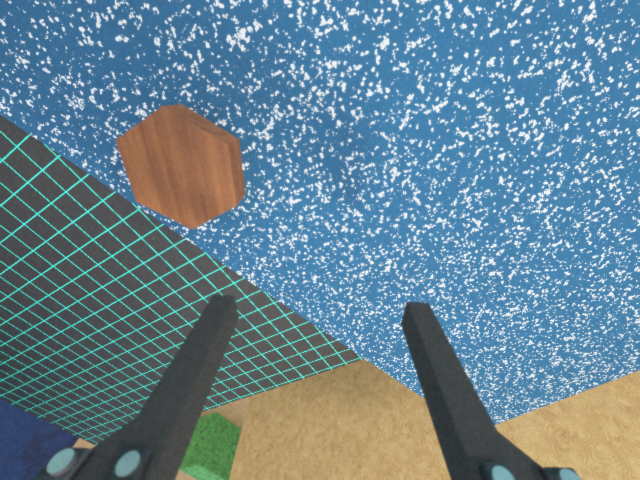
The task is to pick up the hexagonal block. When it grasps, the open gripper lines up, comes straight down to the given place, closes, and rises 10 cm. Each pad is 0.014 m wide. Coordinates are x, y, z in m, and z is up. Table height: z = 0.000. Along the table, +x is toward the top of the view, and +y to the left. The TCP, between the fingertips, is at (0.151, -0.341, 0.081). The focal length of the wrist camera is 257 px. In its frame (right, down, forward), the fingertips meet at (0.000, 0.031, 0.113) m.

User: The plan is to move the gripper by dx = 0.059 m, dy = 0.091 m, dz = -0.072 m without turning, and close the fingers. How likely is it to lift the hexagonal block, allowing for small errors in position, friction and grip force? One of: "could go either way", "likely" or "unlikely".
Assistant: unlikely
